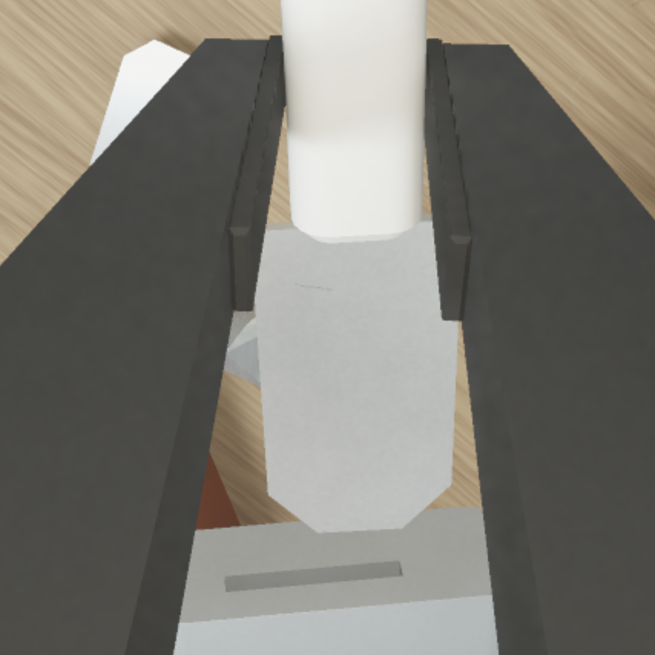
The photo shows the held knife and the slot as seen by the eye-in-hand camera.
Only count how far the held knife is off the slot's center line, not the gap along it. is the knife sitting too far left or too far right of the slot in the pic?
too far right

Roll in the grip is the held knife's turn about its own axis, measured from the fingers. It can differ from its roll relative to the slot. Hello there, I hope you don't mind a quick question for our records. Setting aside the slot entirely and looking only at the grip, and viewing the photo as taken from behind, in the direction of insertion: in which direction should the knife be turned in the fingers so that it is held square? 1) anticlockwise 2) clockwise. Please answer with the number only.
2

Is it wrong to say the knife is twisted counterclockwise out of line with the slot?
Yes

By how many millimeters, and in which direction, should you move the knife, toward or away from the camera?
1 mm away from the camera
